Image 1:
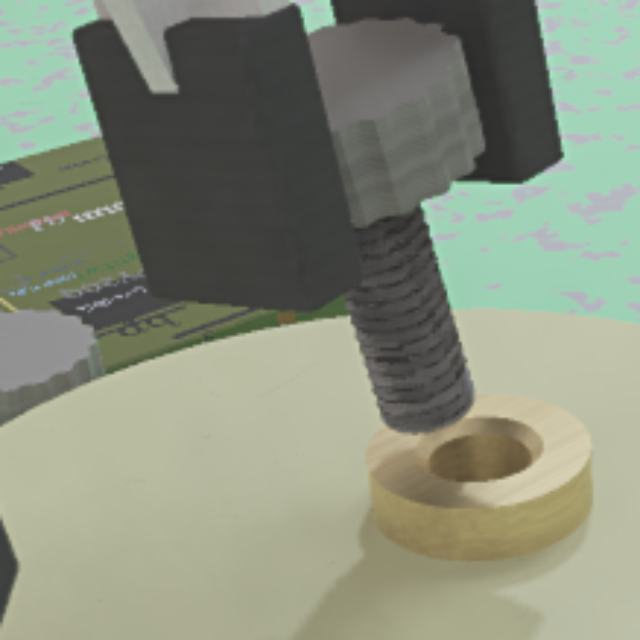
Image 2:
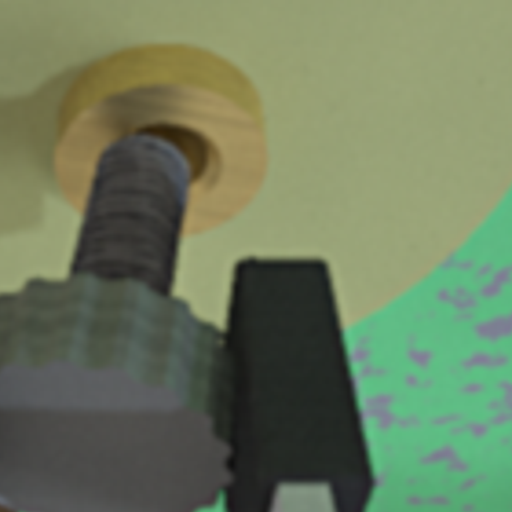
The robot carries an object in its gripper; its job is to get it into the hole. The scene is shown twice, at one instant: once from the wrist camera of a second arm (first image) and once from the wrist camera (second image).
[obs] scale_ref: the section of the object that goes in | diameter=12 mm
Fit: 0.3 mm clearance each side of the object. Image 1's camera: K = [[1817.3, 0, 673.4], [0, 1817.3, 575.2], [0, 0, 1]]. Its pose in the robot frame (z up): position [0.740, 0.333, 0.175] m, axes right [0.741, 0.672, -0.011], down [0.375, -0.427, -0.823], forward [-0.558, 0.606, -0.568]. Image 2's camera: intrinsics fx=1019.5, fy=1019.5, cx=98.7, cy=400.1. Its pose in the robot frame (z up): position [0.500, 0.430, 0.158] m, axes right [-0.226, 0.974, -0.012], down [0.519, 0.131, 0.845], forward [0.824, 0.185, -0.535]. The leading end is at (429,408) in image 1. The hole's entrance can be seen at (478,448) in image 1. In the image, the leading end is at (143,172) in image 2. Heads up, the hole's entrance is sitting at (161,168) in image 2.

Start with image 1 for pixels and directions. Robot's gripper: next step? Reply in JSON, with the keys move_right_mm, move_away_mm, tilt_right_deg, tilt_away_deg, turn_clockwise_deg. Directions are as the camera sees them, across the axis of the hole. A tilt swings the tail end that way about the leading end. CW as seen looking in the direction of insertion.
{"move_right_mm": 5.5, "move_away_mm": -0.9, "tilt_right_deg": 9, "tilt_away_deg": 3, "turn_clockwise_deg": 0}
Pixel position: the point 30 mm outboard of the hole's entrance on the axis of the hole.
(459,219)
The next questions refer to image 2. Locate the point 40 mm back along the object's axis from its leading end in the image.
(90,432)
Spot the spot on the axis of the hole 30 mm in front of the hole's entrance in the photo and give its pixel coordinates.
(166,358)
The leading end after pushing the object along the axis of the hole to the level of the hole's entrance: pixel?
(142,140)
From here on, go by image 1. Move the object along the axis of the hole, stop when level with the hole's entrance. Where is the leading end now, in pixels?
(433,448)
